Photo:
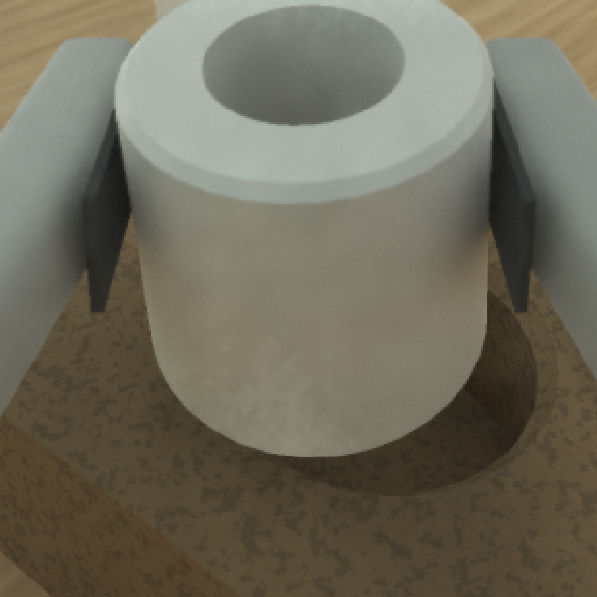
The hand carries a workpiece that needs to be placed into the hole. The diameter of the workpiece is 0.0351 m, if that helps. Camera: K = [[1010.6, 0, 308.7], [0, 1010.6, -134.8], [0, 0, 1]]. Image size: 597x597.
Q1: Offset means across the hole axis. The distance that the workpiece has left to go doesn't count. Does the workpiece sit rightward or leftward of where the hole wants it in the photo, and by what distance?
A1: Leftward, 6.5 mm

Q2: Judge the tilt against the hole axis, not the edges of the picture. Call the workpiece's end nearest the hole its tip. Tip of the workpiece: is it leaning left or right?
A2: Right.

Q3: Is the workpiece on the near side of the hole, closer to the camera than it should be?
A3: Yes

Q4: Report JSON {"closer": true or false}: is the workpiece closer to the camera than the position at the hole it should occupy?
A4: {"closer": true}

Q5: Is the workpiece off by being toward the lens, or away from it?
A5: Toward the lens, 4.2 mm.

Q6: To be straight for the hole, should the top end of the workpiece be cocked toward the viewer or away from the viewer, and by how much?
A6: Away from the viewer, 7°
